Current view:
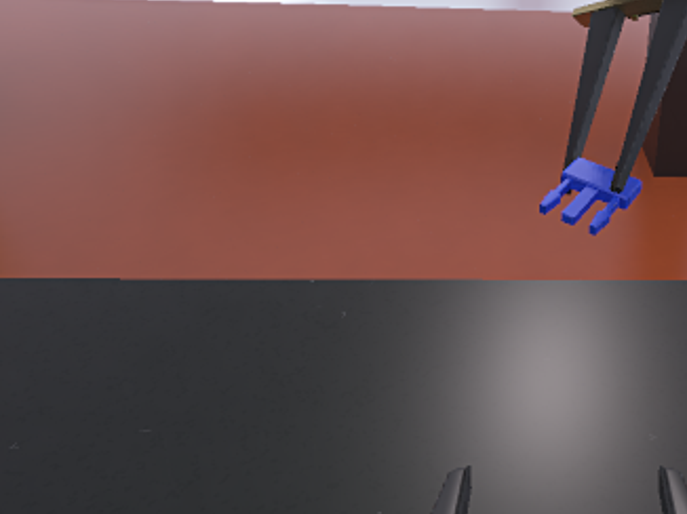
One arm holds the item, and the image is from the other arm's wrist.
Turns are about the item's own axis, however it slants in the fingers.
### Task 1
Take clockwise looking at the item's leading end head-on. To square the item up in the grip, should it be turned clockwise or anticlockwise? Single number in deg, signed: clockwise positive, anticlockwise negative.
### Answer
-29
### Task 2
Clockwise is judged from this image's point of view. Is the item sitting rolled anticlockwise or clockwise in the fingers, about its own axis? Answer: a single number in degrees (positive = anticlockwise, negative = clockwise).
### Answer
-29
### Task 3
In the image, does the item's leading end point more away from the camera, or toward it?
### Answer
toward
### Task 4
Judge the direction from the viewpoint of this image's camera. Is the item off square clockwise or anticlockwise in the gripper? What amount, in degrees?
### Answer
29 deg clockwise
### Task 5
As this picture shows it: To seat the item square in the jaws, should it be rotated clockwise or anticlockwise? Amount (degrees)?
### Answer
29 deg anticlockwise
